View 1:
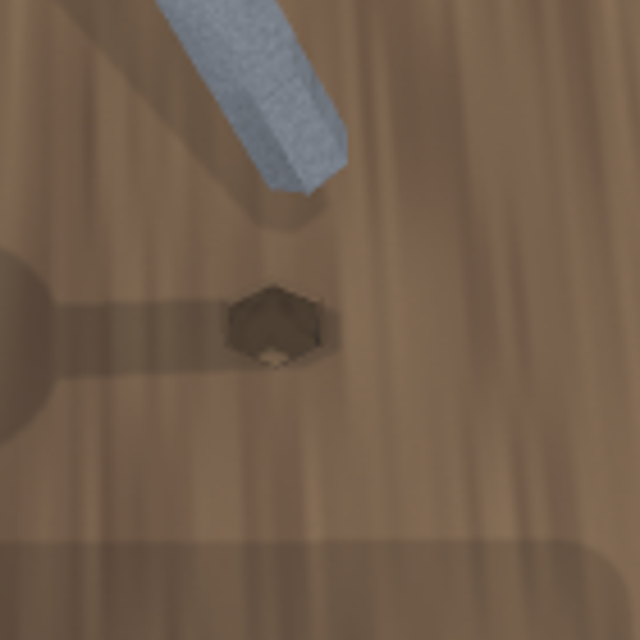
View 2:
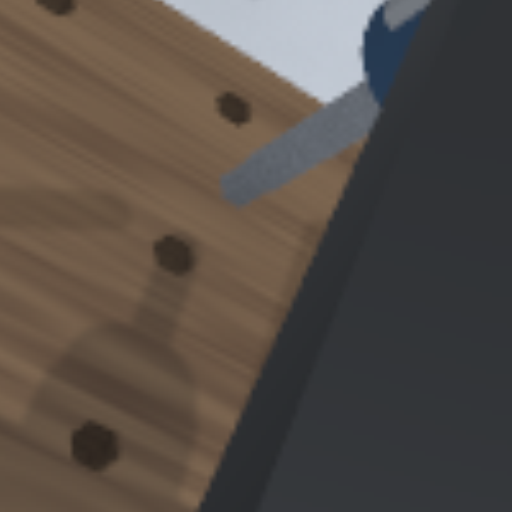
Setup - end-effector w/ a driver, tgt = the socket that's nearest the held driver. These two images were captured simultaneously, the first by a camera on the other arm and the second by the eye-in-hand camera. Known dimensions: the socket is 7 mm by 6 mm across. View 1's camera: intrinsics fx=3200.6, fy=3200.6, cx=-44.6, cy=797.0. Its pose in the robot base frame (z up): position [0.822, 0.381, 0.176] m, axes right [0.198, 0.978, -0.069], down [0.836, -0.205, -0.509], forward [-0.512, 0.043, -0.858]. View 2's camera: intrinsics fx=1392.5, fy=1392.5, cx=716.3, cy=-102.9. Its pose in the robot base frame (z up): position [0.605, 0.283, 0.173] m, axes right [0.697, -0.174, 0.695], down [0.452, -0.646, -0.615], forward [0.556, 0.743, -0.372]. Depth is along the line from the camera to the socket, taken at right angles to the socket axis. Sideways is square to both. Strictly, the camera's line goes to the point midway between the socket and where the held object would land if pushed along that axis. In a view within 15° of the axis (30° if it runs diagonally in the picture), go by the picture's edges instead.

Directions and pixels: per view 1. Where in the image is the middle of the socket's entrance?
(274, 320)
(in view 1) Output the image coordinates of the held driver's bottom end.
(309, 161)
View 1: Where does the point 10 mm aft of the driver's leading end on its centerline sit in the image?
(248, 55)
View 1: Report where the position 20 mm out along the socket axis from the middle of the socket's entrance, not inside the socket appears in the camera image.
(279, 115)
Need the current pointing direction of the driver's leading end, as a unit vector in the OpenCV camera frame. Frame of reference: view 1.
[0.46, 0.50, 0.74]
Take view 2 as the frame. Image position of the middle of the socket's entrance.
(174, 253)
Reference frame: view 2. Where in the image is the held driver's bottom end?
(238, 187)
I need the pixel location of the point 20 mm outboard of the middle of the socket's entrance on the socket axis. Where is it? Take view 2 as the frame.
(250, 181)
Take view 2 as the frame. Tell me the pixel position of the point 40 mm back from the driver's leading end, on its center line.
(356, 113)
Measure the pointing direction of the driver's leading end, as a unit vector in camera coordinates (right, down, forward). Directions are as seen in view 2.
[-0.61, 0.38, 0.69]
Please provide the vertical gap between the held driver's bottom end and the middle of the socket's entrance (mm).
15.7 mm
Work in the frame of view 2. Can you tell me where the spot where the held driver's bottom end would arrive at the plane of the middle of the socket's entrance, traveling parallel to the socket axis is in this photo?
(179, 243)
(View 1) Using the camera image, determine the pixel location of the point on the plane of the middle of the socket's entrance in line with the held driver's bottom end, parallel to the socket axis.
(303, 320)
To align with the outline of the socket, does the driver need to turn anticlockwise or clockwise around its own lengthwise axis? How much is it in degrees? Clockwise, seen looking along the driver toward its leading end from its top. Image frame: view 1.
0°
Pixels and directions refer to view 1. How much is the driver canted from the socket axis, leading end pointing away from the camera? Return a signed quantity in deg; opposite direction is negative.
-1
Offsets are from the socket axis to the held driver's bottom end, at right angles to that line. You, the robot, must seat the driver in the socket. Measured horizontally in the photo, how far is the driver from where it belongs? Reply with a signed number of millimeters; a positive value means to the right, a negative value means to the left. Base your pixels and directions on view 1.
+2.0 mm
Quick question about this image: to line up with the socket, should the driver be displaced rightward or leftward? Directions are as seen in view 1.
It should be displaced leftward.
